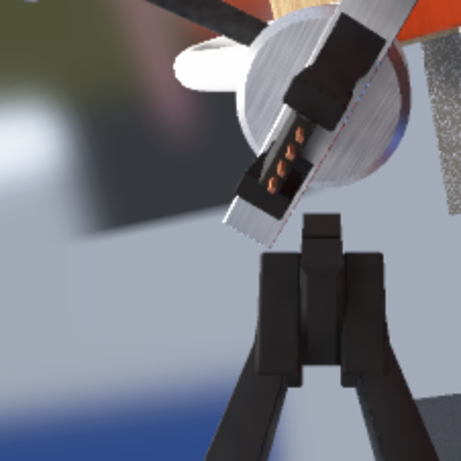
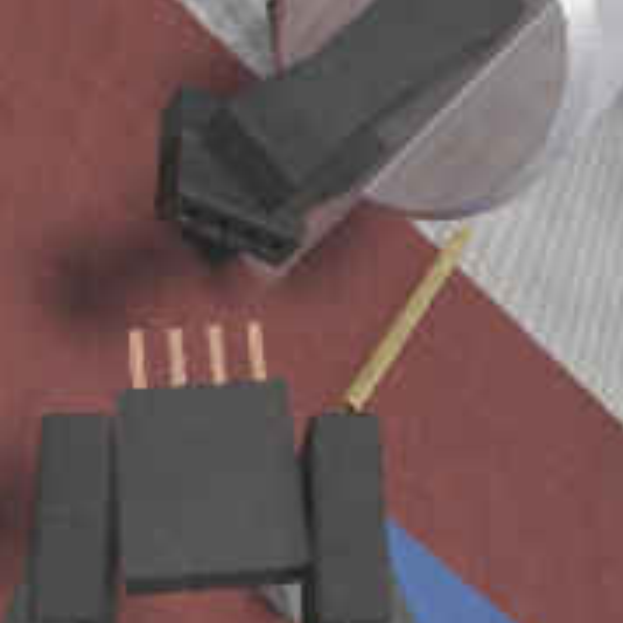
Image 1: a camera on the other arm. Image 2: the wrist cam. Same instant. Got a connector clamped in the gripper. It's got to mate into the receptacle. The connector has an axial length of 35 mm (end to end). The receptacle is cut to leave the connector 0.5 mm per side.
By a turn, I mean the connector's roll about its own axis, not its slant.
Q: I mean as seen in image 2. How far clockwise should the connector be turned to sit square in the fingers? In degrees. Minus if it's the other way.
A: 0
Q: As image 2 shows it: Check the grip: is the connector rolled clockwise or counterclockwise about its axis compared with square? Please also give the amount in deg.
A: 0°
